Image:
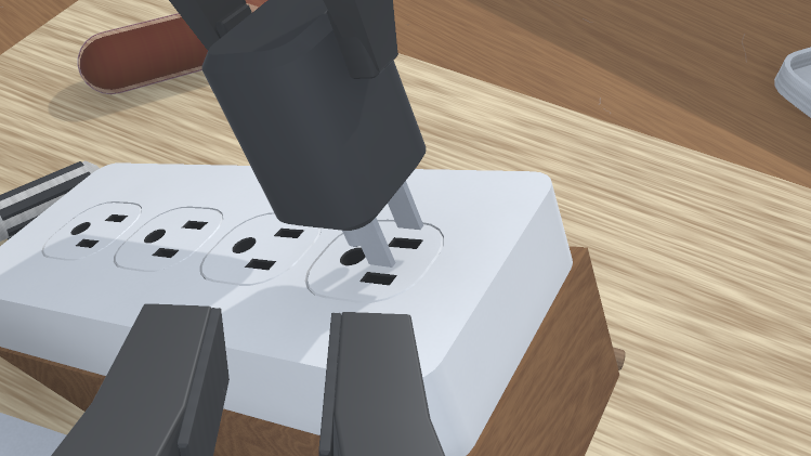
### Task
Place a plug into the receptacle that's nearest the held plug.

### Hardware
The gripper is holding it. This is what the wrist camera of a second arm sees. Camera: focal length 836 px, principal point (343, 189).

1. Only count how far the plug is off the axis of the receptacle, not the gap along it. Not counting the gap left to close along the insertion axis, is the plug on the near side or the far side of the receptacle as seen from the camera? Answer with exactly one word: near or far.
near

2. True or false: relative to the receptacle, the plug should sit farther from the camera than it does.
True

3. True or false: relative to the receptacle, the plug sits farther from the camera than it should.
False

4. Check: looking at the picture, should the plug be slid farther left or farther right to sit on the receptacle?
Farther left

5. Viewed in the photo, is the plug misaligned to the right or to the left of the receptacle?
Right

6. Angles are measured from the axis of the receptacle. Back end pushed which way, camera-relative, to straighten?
Away from the camera.
